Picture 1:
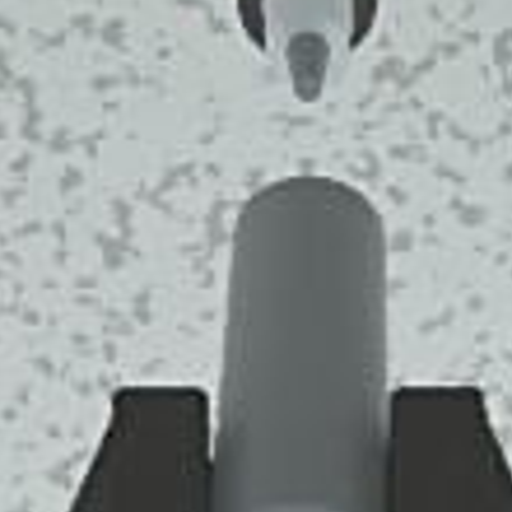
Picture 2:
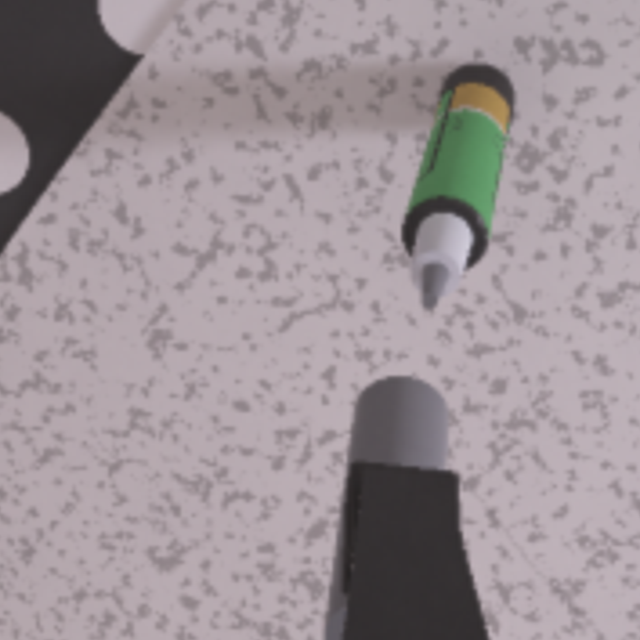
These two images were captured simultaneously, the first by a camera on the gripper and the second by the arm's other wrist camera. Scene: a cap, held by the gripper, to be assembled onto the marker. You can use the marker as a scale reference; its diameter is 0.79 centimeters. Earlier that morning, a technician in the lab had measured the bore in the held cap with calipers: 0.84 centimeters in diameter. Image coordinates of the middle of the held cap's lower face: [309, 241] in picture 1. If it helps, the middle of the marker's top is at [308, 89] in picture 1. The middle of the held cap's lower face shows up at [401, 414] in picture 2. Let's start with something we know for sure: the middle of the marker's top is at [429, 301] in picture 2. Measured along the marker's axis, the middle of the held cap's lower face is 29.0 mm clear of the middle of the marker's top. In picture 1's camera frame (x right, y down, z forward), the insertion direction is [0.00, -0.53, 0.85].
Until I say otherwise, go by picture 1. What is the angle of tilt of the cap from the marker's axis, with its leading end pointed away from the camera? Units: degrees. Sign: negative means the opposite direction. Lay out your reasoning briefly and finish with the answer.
Leading end at [309, 241]
30 mm back along its center line: [300, 480]
If it were straight, that would be at [310, 449]
The difference has a component of 31.7 px away from the camera
At about 13.51 px/mm, that's 31.7 / 13.51 = 2.3 mm
Its rear end leans asin(2.3 / 30) = 4° that way, so its leading end points toward the camera
Answer: -4

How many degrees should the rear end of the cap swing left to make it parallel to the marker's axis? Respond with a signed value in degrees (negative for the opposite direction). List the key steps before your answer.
Leading end at [309, 241]
30 mm back along its center line: [300, 480]
If it were straight, that would be at [310, 449]
The difference has a component of 10.8 px left
At about 15.74 px/mm, that's 10.8 / 15.74 = 0.7 mm
Its rear end leans asin(0.7 / 30) = 1° that way, so its leading end points right
Answer: -1
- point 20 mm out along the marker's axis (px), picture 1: [308, 191]
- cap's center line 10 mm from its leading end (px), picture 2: [396, 463]
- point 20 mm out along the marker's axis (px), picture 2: [411, 376]
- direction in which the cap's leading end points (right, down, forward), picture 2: [0.06, -0.65, 0.76]
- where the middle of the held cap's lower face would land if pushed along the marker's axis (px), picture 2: [428, 301]
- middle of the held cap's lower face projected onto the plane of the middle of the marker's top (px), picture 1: [308, 88]
